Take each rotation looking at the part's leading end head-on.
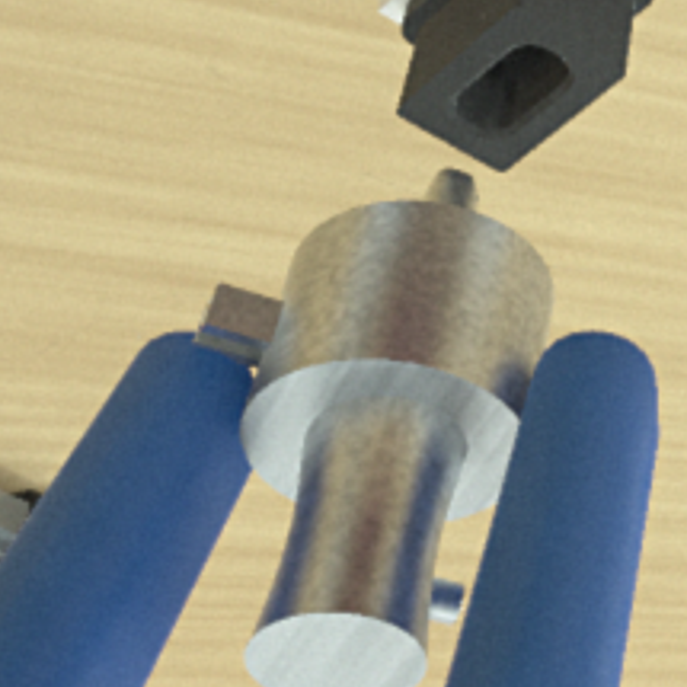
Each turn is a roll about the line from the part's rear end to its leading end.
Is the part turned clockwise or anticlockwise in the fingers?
anticlockwise

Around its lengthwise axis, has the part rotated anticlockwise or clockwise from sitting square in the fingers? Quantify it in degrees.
anticlockwise, 29°
